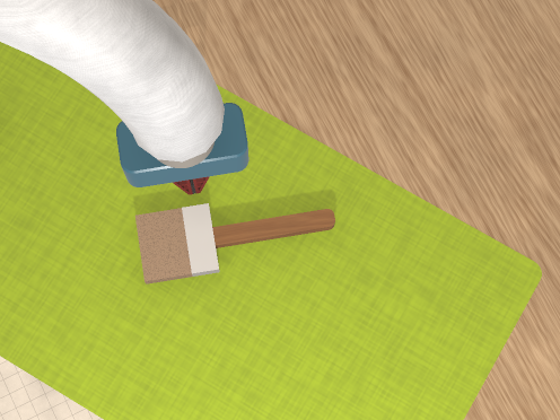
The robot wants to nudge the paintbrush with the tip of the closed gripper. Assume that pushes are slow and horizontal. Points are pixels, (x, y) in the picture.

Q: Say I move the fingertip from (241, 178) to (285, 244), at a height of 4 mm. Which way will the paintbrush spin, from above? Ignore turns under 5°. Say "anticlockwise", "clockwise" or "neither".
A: clockwise
